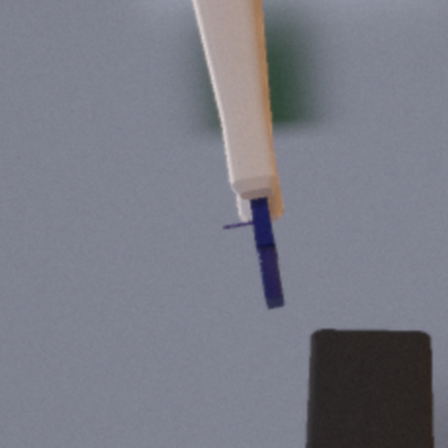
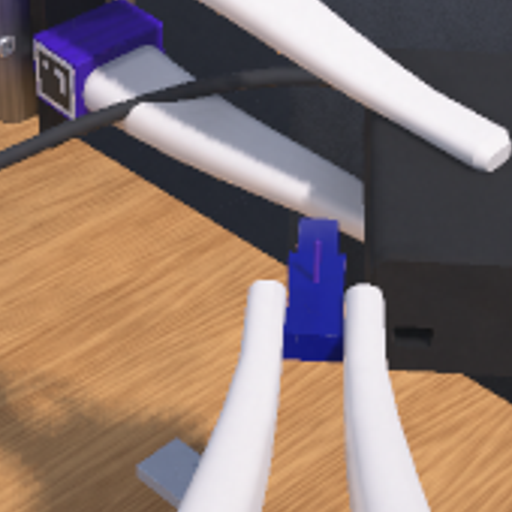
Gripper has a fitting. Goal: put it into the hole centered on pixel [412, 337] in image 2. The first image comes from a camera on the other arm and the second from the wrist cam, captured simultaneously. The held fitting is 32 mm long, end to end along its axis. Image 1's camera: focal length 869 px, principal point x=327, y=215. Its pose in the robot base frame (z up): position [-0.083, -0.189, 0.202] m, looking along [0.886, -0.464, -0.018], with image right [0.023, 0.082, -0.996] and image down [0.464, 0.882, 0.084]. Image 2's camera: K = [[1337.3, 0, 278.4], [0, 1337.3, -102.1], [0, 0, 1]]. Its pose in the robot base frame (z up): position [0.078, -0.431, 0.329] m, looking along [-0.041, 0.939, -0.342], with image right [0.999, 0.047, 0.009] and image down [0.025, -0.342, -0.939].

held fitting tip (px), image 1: x=275, y=303
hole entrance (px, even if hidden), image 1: x=390, y=341
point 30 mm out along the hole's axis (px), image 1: x=390, y=215
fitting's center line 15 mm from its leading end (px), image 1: x=264, y=236
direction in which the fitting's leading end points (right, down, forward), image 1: [0.17, 0.87, -0.46]
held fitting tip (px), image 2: x=318, y=228
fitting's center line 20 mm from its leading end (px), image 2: x=315, y=298
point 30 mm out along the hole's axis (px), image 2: x=421, y=492
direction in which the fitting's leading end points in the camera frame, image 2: [0.05, -0.25, 0.97]
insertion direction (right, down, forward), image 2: [0.05, -0.45, 0.89]
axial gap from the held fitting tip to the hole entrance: 1.7 mm
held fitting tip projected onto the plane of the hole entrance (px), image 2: x=318, y=221
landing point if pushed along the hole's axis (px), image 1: x=274, y=311
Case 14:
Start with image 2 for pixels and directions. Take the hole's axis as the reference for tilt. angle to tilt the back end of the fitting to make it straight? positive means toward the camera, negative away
-12°
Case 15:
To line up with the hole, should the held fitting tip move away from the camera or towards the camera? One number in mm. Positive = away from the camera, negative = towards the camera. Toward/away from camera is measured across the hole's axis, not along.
+24.1
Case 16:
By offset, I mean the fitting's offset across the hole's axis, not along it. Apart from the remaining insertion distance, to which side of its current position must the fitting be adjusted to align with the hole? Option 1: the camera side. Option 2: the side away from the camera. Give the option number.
2
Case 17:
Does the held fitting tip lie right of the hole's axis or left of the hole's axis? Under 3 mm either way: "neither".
left
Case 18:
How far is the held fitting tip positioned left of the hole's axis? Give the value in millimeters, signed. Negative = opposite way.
+14.7
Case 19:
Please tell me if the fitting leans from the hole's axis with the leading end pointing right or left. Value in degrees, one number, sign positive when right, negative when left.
0
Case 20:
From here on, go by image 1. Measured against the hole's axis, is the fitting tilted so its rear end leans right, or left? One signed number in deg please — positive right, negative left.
-12
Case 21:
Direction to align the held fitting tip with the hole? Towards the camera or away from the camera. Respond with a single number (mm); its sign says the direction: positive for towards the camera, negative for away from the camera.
-15.1
